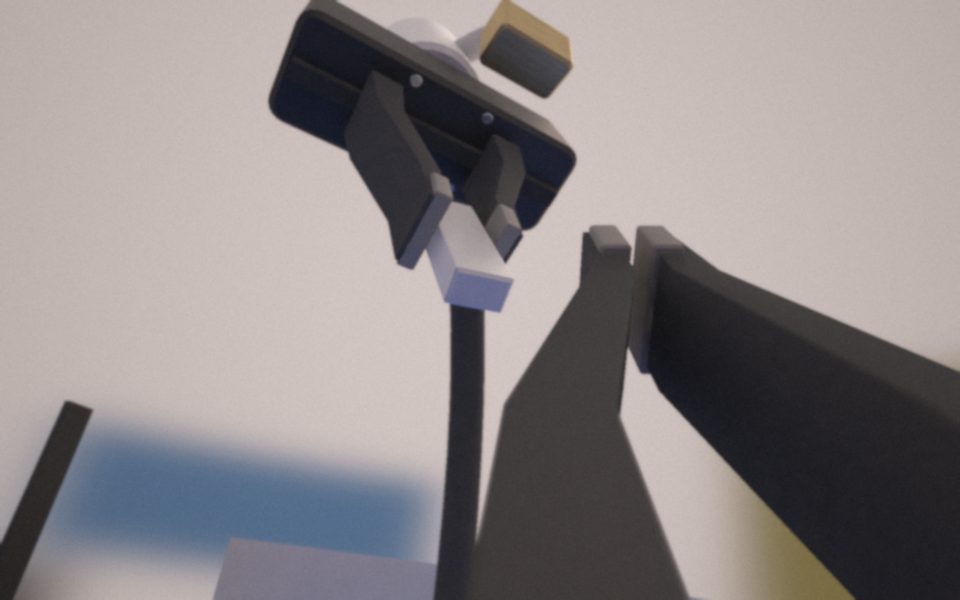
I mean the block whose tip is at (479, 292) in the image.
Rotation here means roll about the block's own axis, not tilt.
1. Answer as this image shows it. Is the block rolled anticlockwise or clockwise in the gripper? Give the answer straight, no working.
Anticlockwise

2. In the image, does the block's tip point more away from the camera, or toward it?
Toward

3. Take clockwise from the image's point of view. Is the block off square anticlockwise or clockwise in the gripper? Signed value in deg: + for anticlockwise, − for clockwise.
+10
